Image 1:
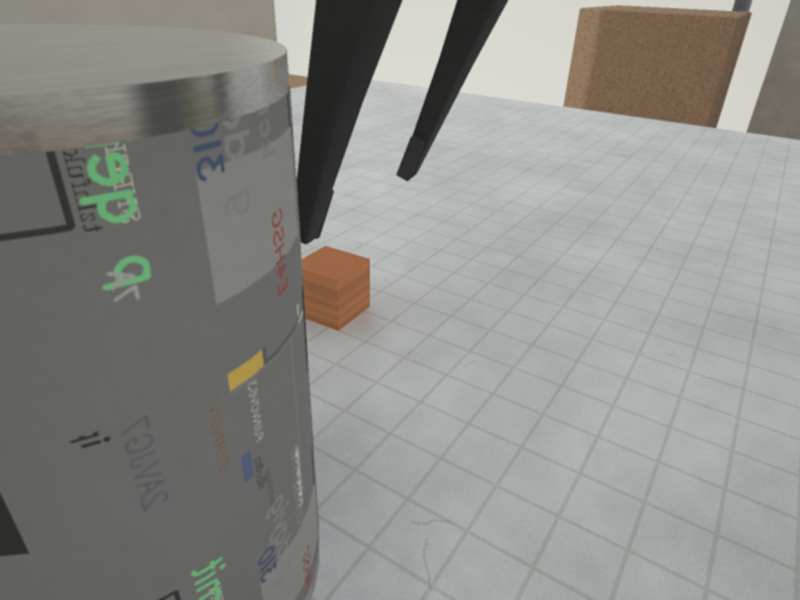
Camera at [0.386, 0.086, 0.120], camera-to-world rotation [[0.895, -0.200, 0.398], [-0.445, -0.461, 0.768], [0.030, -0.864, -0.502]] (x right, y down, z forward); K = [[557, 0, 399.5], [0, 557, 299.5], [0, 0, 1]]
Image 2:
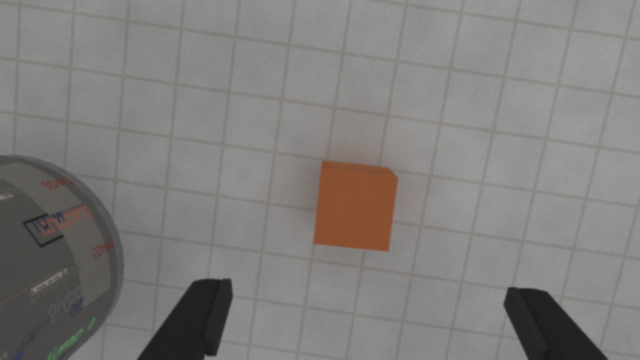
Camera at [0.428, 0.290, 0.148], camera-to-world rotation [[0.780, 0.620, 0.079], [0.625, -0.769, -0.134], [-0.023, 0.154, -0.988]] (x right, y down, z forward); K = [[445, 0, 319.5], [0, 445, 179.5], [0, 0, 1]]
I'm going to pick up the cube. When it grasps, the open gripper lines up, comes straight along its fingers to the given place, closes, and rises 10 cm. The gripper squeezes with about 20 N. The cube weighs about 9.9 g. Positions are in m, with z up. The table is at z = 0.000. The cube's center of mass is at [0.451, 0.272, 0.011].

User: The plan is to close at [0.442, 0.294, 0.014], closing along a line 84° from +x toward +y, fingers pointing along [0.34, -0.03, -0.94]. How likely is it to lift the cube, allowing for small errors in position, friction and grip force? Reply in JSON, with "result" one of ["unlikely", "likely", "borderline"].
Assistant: {"result": "unlikely"}
